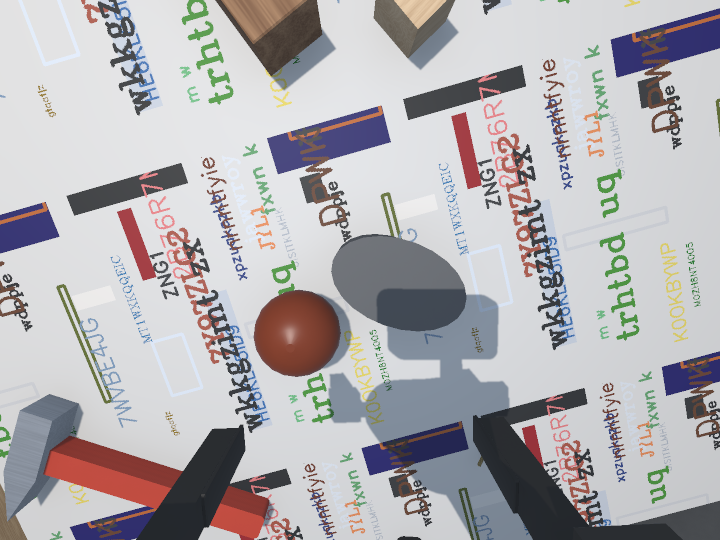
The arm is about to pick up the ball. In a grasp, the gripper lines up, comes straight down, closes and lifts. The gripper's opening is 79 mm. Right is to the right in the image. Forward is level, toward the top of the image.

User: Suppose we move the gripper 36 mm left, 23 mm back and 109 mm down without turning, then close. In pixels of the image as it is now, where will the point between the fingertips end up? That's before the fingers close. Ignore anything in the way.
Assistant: (303, 363)

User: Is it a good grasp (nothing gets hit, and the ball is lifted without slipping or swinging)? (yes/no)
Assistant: no
